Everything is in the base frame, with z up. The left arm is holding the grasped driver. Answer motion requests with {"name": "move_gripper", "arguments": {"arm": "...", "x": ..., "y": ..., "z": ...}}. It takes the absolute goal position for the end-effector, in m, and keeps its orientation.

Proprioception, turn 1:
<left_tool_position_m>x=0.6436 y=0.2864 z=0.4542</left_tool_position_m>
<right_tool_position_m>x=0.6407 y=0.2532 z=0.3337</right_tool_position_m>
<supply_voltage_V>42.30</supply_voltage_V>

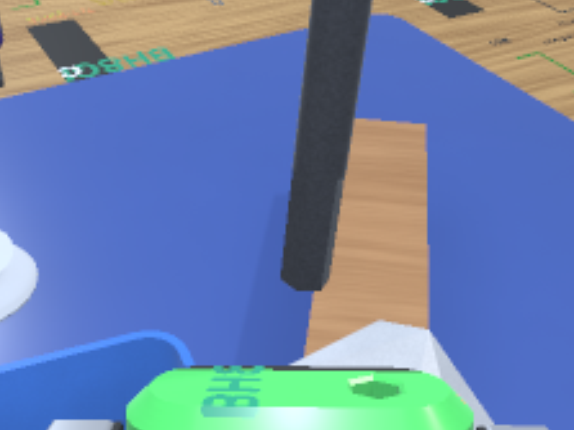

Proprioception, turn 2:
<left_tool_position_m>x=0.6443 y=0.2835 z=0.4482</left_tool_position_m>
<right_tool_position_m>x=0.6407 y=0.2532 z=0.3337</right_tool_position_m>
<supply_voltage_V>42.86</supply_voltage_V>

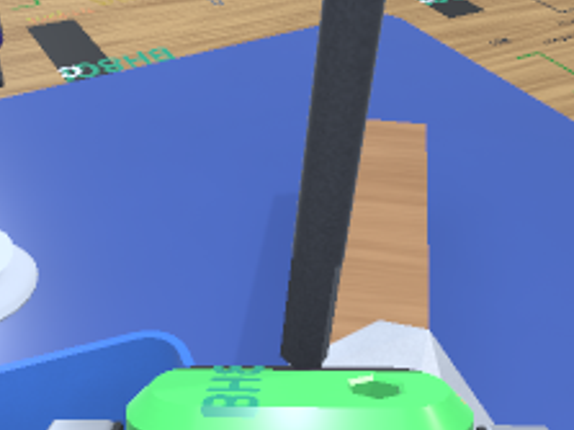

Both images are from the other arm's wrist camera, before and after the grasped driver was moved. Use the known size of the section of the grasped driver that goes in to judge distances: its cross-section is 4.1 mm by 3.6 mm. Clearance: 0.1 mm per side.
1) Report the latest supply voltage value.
42.86 V

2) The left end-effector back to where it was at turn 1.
{"name": "move_gripper", "arguments": {"arm": "left", "x": 0.6436, "y": 0.2864, "z": 0.4542}}
